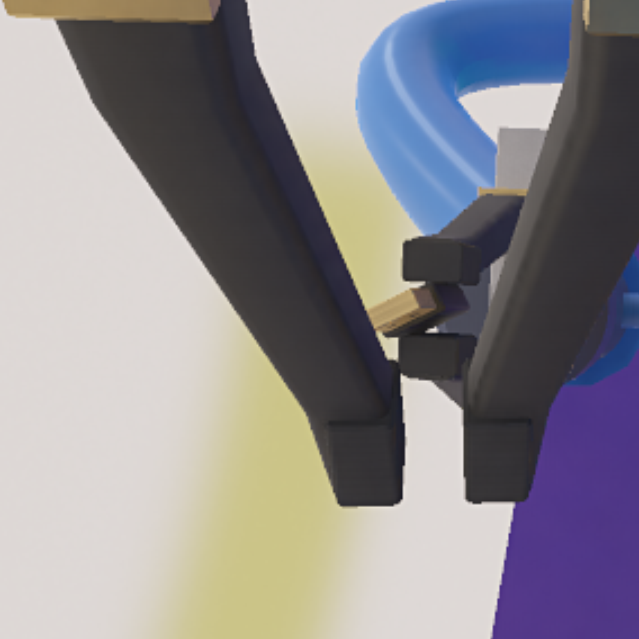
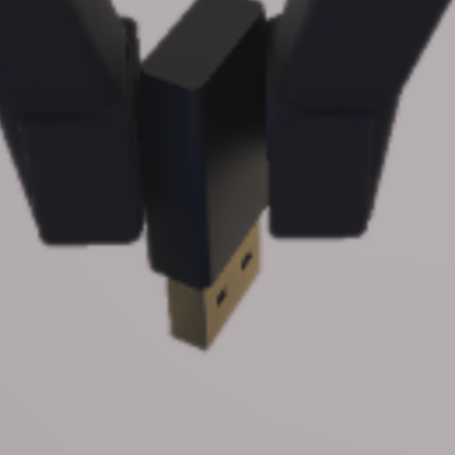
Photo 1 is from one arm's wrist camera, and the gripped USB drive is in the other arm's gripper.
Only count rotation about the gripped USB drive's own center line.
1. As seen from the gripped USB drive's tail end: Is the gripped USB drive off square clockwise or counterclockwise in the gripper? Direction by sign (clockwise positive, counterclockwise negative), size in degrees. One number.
28

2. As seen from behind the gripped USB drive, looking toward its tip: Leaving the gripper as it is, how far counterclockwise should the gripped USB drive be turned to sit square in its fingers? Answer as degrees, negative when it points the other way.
28

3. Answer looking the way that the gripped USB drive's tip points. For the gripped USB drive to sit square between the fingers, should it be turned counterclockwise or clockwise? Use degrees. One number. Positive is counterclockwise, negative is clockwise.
28

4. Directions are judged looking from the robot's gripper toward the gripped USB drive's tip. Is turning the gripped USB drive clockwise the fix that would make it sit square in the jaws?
No

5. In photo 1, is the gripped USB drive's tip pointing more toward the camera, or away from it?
Toward
